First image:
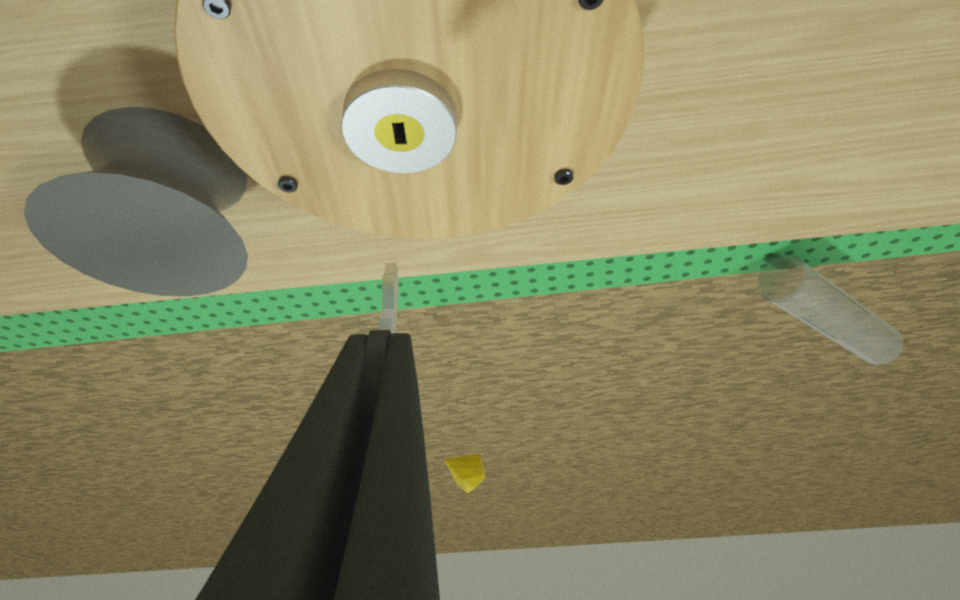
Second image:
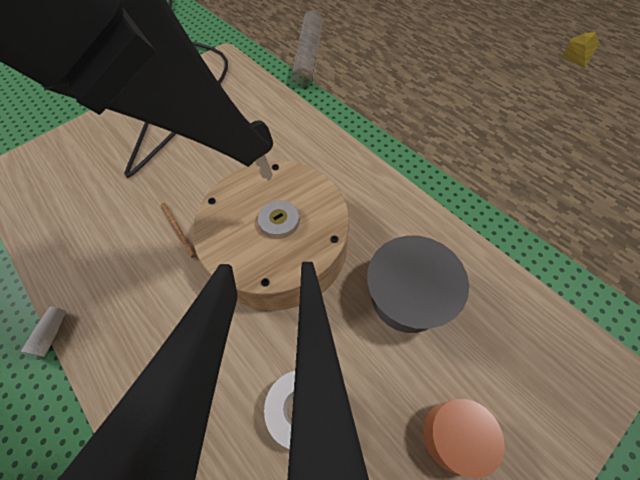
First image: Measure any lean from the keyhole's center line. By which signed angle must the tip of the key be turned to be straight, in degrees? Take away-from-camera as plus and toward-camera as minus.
-5°
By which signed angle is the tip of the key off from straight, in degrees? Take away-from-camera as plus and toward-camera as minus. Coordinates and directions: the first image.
+5°
